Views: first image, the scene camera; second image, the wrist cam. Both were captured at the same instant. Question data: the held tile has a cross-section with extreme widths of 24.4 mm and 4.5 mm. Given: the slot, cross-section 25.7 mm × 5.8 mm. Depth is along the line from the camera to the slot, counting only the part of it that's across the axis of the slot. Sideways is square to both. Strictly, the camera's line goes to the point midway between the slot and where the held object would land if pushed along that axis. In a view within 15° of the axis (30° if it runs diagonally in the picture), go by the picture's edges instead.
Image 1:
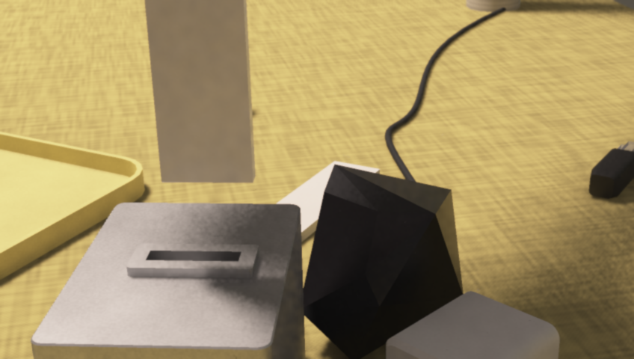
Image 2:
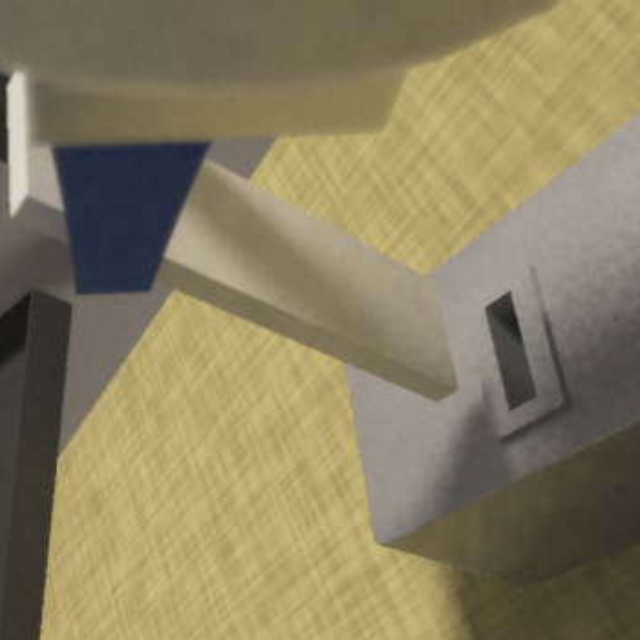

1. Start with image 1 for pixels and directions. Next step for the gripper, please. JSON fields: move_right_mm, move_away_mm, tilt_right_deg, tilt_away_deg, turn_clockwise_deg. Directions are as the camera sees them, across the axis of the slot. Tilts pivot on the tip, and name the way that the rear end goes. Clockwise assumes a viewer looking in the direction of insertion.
{"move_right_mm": -5.6, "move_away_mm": 2.2, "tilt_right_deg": 0, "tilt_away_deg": 0, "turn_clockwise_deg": 0}
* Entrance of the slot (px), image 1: (193, 255)
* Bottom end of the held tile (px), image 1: (208, 179)
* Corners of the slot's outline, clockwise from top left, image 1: (150, 250), (241, 251), (238, 261), (145, 260)
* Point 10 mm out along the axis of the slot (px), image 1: (191, 223)
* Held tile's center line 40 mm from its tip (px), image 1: (198, 31)
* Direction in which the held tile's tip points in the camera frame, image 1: [0.02, 0.92, 0.39]
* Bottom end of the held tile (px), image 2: (436, 341)
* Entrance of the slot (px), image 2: (509, 350)
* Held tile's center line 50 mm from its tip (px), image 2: (235, 244)
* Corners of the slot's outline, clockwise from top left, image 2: (484, 307), (510, 290), (537, 396), (509, 412)
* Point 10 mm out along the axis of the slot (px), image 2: (479, 334)
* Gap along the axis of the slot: 23.3 mm
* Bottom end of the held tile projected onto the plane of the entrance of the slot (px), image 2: (511, 377)
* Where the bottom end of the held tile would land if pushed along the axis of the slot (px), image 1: (214, 257)
